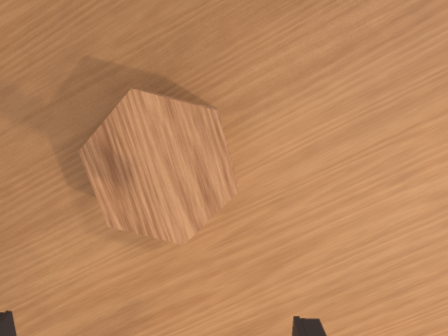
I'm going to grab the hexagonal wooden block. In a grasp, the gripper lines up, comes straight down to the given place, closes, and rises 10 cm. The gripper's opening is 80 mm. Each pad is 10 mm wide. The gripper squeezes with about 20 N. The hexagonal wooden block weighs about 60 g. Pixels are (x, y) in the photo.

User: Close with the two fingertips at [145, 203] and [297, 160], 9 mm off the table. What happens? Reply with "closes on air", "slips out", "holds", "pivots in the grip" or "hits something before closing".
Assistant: hits something before closing
